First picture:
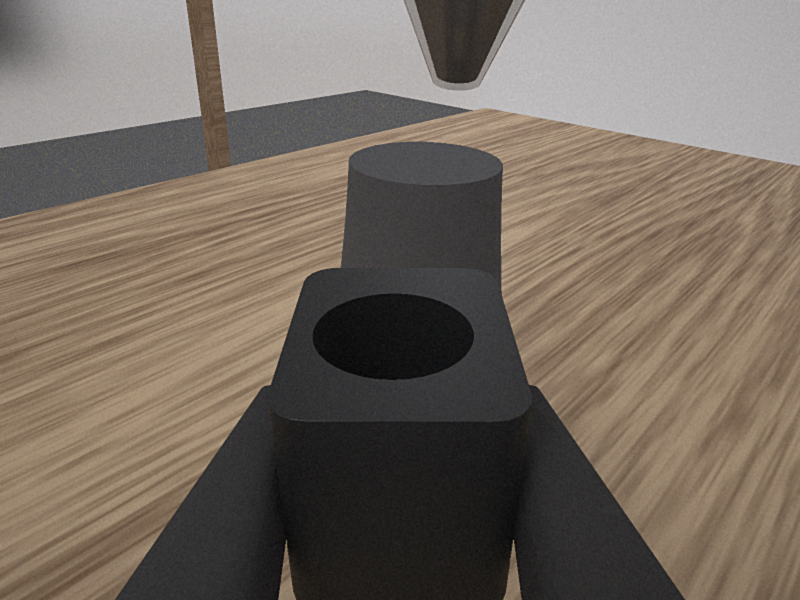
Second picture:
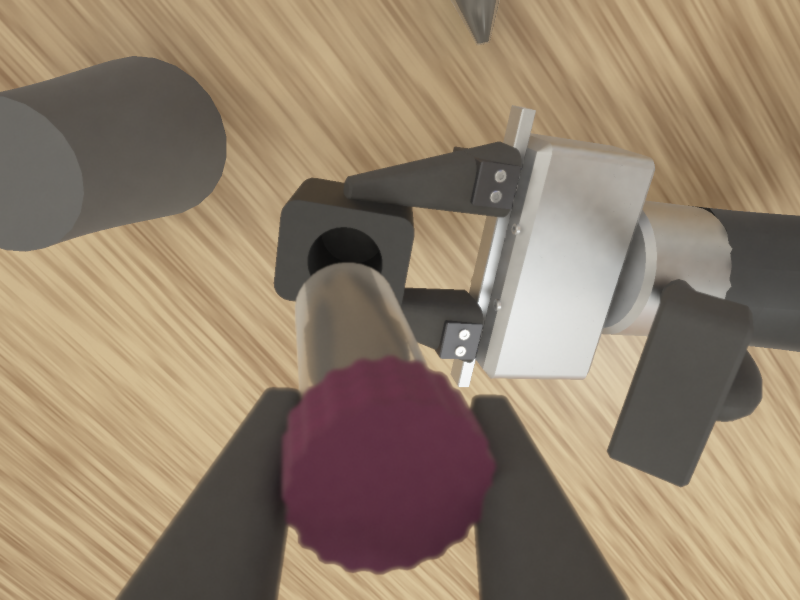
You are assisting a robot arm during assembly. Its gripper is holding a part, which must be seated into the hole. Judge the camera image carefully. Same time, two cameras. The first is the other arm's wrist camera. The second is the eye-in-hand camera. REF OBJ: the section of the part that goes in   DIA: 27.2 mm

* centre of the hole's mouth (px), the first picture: (393, 331)
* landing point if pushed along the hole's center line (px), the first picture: (445, 332)
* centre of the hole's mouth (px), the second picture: (345, 263)
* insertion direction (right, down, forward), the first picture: [0.00, 0.87, 0.48]
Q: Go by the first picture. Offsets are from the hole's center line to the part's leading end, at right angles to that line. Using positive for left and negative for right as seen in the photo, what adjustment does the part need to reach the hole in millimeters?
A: +9.2 mm
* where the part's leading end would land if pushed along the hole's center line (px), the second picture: (348, 240)
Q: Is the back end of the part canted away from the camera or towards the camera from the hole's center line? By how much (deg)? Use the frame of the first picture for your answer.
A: towards, 10 degrees
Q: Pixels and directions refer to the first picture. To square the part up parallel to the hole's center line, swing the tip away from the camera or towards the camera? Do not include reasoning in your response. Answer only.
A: towards
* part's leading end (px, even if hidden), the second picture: (337, 279)
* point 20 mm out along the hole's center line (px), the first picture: (392, 225)
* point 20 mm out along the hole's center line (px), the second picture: (340, 282)
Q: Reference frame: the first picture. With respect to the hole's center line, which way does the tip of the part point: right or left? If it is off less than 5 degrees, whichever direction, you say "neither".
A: neither
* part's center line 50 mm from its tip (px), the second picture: (357, 355)
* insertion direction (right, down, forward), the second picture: [0.00, -0.37, 0.93]
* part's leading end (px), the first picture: (456, 81)
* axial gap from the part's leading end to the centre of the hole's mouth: 41.8 mm
